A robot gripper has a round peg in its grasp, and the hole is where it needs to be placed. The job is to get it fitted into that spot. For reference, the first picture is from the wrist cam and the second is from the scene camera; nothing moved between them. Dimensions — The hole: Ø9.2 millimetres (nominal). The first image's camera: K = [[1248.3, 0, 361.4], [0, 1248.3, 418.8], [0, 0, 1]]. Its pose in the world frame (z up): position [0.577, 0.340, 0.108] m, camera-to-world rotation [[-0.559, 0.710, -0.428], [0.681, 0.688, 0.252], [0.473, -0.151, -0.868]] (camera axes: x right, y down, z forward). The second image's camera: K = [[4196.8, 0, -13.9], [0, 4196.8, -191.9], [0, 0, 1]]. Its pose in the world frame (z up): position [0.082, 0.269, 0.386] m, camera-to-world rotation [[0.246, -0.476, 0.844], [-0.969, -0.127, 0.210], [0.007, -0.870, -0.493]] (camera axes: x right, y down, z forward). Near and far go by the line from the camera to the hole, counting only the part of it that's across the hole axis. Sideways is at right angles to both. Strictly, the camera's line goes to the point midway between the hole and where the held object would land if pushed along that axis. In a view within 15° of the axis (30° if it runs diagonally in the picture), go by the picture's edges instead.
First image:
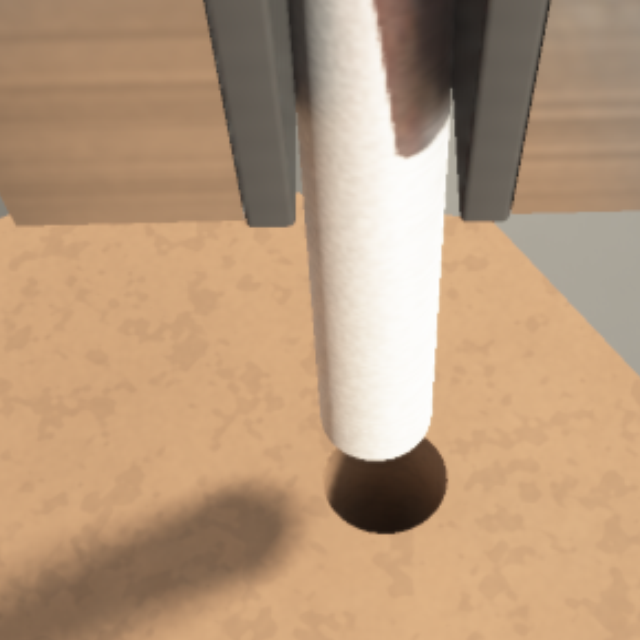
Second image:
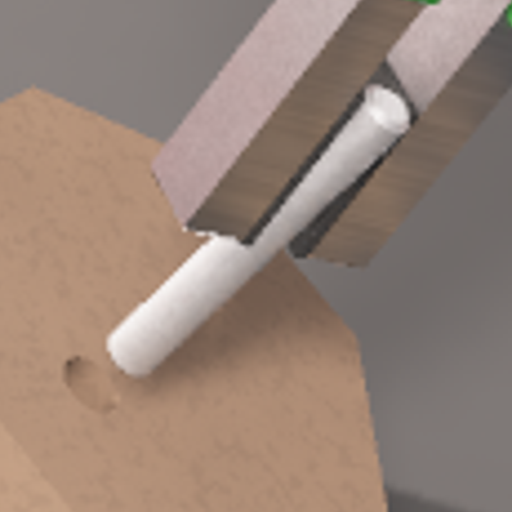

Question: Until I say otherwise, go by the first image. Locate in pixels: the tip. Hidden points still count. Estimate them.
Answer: [375, 419]

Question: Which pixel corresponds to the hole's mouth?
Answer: [384, 478]

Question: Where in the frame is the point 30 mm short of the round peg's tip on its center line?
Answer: [373, 95]

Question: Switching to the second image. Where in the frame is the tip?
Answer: [126, 358]

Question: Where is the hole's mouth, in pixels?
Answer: [90, 384]

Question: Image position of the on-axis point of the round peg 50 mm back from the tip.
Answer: [349, 145]

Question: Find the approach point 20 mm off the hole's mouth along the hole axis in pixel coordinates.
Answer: [176, 302]

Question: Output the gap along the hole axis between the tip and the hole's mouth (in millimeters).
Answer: 7.4 mm

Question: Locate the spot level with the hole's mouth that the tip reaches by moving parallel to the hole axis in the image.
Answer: [94, 388]

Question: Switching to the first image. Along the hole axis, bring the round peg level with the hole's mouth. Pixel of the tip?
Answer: [376, 472]

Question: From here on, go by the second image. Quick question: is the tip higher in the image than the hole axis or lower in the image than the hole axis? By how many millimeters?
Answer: lower, 0.8 mm

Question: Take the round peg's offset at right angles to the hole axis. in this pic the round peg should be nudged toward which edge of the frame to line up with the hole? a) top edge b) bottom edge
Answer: a
